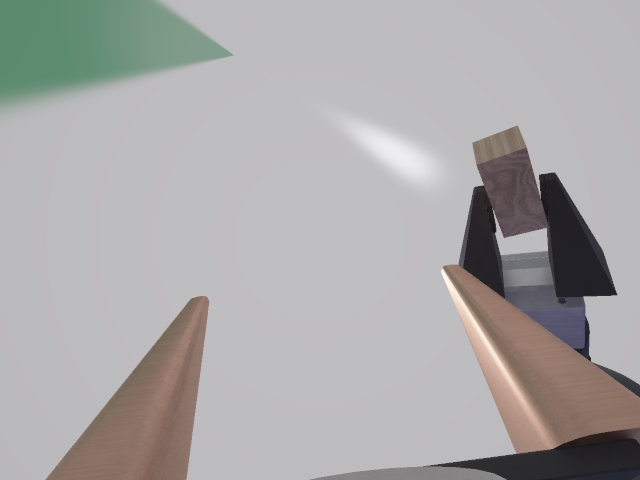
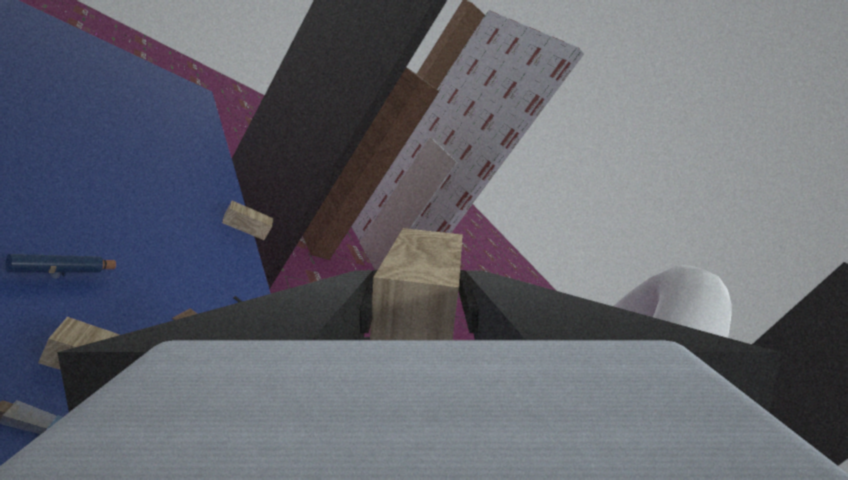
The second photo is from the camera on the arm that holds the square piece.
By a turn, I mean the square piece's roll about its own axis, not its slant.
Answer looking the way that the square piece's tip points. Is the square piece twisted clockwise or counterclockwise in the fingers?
clockwise
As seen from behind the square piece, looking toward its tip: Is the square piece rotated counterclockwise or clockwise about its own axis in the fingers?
clockwise
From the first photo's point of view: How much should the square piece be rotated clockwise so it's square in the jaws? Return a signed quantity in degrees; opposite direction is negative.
4.8
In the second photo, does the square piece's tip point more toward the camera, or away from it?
away
